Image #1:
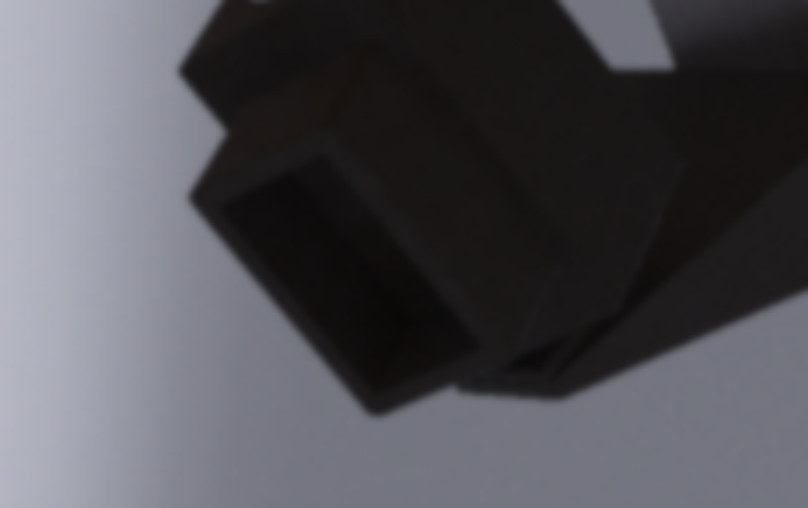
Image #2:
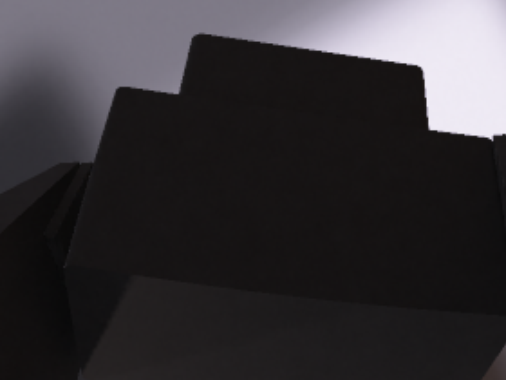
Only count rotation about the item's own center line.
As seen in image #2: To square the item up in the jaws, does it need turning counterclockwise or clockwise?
Counterclockwise

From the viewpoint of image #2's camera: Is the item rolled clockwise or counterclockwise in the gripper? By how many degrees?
16.9° clockwise
